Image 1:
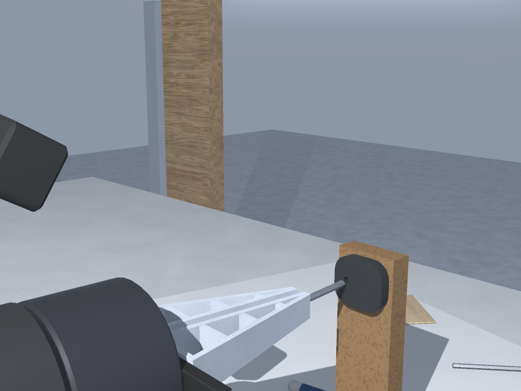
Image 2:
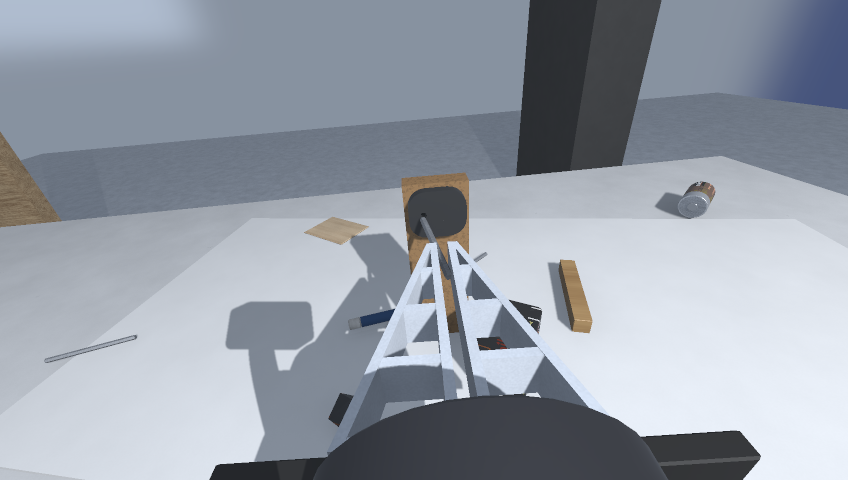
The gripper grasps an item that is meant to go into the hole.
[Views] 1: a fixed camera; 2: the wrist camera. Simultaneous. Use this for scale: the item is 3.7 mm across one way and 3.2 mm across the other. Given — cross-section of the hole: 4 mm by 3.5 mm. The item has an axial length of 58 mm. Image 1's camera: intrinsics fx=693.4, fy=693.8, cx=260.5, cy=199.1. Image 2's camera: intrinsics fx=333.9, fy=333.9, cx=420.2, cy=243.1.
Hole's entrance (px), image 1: [345, 280]
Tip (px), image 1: [342, 283]
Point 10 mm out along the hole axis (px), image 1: [333, 284]
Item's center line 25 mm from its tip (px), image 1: [316, 294]
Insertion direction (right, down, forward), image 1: [0.74, -0.15, 0.66]
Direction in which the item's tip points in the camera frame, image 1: [0.64, -0.16, 0.75]
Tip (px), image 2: [423, 219]
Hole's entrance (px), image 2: [423, 215]
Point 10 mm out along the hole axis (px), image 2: [424, 223]
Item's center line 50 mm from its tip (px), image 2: [444, 266]
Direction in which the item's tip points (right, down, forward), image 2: [-0.18, -0.48, 0.86]
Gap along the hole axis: 2.1 mm
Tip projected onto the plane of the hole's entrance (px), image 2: [422, 217]
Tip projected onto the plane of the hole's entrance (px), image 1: [345, 282]
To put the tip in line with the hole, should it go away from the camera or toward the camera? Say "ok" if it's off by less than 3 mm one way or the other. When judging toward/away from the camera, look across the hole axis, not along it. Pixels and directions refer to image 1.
ok
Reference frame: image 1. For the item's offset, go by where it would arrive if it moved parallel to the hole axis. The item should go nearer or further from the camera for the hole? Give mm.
Nearer, 1.1 mm.
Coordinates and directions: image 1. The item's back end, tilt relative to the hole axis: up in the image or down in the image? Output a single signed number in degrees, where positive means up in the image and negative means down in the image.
-3
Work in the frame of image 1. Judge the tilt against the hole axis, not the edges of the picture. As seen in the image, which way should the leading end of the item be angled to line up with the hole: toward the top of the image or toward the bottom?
bottom
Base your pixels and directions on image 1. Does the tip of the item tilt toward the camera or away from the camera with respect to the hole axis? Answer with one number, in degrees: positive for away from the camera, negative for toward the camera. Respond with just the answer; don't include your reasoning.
7
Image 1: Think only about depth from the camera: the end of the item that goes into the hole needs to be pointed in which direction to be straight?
Toward the camera
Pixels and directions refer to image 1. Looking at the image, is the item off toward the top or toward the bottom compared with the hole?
It's off toward the bottom of the image.
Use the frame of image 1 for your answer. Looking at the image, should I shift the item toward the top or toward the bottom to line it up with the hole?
Shift it toward the top of the image.
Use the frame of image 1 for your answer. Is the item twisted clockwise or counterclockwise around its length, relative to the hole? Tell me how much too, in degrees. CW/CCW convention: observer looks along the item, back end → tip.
Can't tell exactly from this view: probably between 12 degrees clockwise and 25 degrees counterclockwise. A closer look or another angle would help.
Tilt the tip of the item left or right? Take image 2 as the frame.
Right
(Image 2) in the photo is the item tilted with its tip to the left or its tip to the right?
left
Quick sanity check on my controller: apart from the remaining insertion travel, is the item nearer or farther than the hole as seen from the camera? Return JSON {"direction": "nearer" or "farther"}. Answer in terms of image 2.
{"direction": "farther"}
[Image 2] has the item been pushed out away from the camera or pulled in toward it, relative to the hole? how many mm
pushed out away from the camera, 1.3 mm
